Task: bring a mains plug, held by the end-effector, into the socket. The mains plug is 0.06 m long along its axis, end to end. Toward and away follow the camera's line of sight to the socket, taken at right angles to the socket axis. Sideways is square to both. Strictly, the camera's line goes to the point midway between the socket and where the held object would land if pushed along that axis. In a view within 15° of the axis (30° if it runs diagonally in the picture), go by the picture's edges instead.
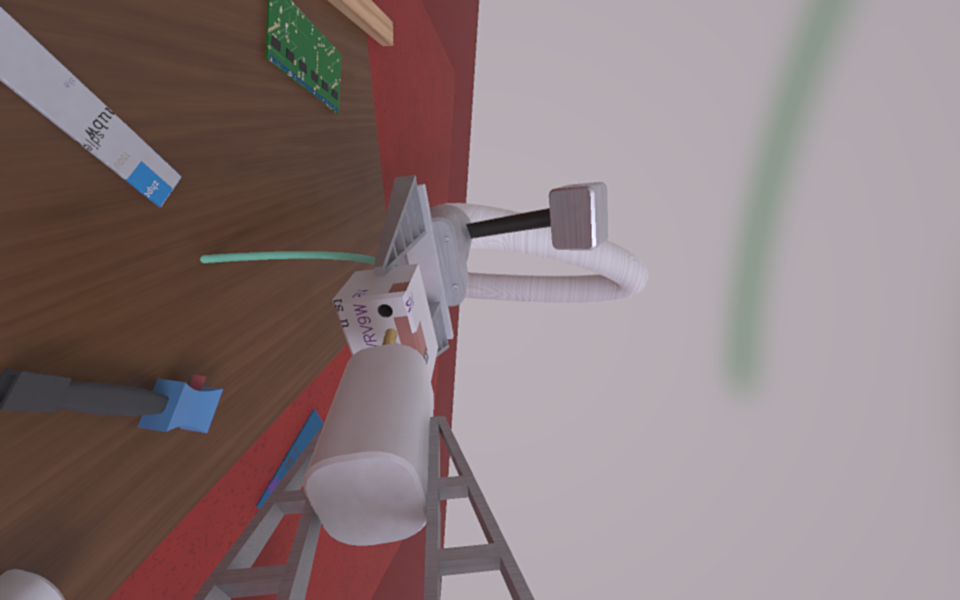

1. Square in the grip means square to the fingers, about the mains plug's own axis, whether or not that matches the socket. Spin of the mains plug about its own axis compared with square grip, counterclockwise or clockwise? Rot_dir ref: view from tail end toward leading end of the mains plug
Counterclockwise

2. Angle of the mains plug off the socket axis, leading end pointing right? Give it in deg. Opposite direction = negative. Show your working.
Leading end at [397, 354]
50 mm back along its center line: [375, 468]
If it were straight, that would be at [355, 469]
The difference has a component of 18.3 px right
At about 3.97 px/mm, that's 18.3 / 3.97 = 4.6 mm
Its tail end leans asin(4.6 / 50) = 5° that way, so its leading end points left
=> -5

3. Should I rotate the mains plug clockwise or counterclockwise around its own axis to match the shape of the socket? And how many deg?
1° counterclockwise

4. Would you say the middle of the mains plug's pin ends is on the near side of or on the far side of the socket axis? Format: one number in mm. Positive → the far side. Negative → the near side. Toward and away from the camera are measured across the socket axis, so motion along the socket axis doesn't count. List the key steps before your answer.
Leading end at [397, 354], socket at [391, 330]
Gap along the axis ≈ 17.5 mm
Pushed straight in, it lands at [406, 329]
Its miss has a component of 6.6 px to the near side
Scale that way ≈ 2.02 px/mm
Offset = 6.6 / 2.02 = 3.3 mm
=> -3.3

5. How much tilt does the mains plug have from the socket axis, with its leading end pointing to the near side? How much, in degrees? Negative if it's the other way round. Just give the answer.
-3

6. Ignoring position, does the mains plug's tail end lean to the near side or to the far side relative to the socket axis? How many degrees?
3° to the near side
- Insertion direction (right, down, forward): [0.02, -0.46, 0.89]
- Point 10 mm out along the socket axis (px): [385, 344]
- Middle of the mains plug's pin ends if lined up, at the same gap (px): [380, 355]
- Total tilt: 6°
